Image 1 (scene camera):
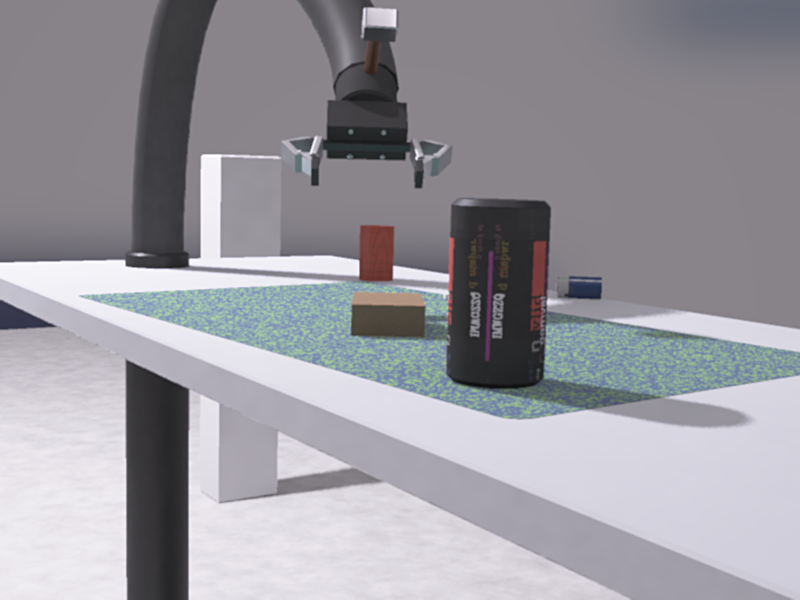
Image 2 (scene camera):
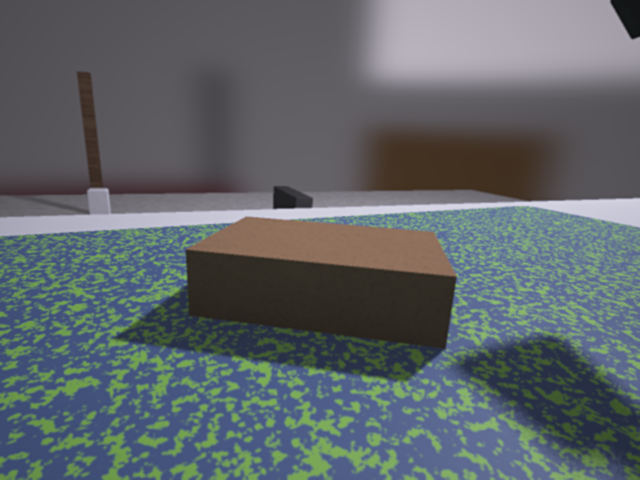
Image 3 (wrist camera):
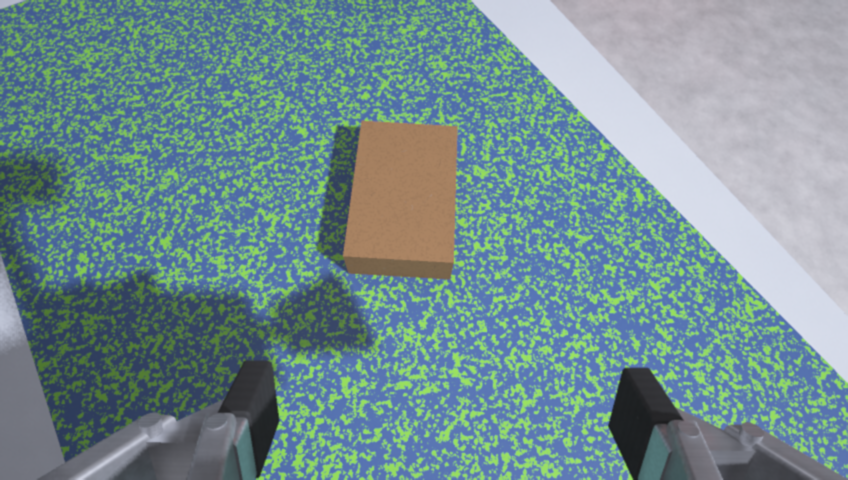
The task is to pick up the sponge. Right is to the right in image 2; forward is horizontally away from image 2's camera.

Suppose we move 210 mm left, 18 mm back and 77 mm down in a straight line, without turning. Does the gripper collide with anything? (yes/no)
no
